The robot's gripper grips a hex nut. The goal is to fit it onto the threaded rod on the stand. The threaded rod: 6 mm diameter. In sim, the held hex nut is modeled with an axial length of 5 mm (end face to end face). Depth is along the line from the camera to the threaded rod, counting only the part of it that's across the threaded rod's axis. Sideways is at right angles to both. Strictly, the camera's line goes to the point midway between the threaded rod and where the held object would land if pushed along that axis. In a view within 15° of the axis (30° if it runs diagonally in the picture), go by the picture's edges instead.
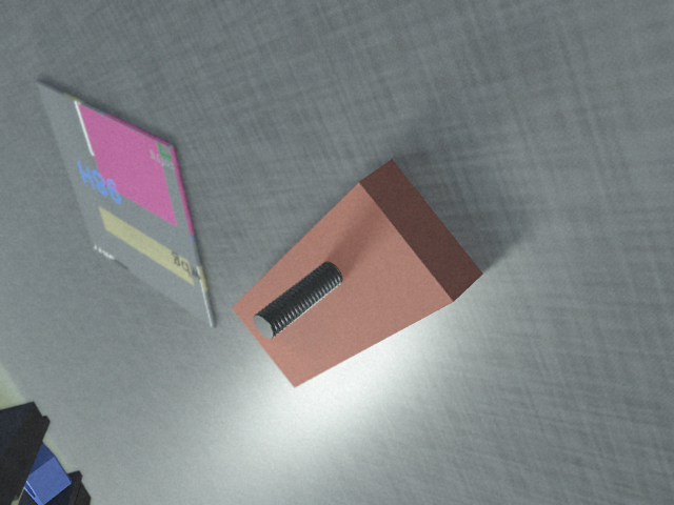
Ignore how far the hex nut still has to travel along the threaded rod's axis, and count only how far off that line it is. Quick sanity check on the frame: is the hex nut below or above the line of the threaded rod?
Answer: Above
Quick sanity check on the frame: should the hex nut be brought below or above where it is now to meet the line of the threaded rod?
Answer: Below
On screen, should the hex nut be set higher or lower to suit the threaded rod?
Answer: lower
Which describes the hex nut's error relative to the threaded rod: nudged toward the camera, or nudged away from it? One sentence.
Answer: It's nudged toward the camera.
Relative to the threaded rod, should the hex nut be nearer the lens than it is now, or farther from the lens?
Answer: Farther
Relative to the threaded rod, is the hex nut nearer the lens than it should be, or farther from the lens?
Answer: Nearer
